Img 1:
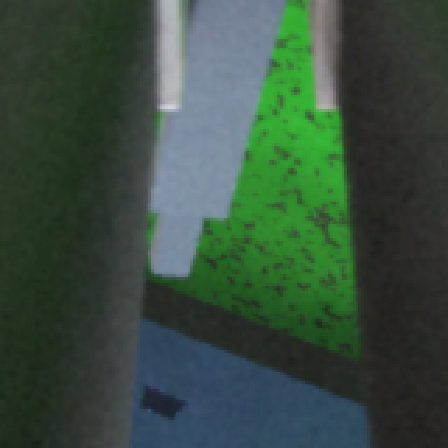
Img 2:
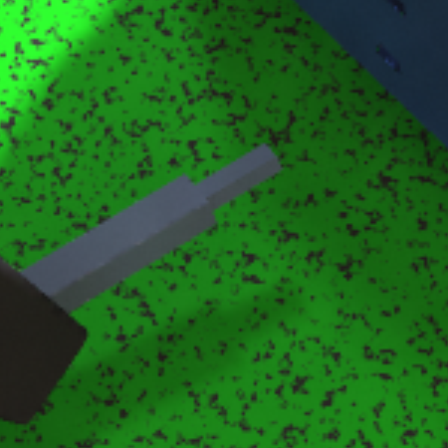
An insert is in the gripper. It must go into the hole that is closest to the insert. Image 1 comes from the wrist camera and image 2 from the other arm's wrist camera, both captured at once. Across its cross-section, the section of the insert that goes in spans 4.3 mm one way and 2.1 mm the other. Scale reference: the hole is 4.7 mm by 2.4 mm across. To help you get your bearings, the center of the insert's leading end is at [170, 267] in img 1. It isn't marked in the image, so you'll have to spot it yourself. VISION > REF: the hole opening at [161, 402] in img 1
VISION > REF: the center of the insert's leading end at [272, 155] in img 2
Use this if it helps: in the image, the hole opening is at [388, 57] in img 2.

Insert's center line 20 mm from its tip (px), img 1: [204, 131]
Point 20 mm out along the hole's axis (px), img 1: [153, 289]
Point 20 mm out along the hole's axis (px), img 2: [272, 146]
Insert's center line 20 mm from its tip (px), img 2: [140, 234]
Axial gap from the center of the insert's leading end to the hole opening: 0.0198 m
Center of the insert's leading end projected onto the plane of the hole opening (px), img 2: [386, 68]
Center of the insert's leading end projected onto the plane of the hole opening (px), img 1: [176, 379]
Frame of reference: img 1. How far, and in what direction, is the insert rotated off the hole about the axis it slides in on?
24 degrees counterclockwise
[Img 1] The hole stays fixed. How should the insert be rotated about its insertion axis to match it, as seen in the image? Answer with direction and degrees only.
clockwise 24 degrees
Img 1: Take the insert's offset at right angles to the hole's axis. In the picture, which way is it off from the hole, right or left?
right
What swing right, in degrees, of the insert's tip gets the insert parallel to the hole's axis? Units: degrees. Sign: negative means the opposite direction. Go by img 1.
10
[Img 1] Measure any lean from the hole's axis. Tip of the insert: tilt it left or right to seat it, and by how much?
Right by 10°
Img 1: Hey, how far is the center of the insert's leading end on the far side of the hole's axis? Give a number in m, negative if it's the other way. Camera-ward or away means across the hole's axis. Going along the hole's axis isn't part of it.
0.0025
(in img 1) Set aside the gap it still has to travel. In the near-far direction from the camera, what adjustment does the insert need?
Move it nearer the camera.
